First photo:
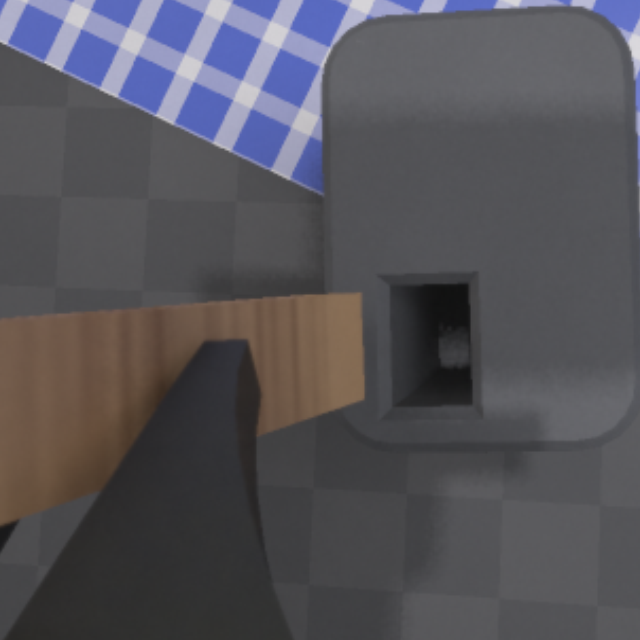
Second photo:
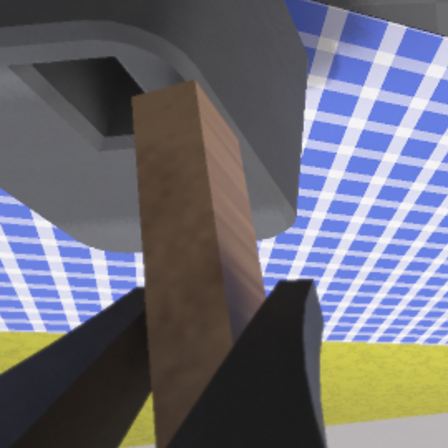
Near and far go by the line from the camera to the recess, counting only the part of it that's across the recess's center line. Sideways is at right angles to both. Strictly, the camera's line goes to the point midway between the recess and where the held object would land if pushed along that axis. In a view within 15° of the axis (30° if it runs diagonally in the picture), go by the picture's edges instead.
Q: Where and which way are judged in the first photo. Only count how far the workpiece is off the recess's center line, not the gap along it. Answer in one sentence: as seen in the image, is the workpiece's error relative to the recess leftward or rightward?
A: Its error is leftward.
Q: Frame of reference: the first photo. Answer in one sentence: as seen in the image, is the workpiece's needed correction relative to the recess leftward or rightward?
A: Its needed correction is rightward.
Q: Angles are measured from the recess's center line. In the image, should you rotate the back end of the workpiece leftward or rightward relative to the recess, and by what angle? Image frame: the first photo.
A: Rightward, 14°
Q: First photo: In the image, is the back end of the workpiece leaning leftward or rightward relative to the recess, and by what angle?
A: Leftward, 14°
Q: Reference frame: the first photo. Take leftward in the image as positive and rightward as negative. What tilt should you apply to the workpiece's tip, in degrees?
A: 14°
